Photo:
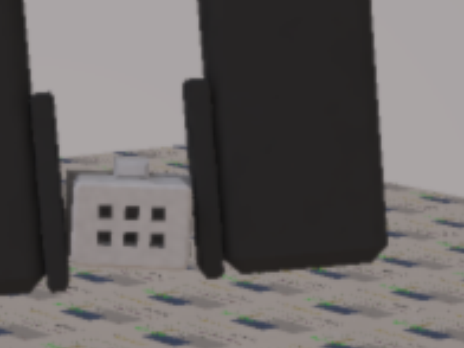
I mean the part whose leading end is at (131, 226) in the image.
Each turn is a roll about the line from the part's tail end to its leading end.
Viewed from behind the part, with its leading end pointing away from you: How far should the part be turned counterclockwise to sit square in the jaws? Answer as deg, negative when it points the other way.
-8
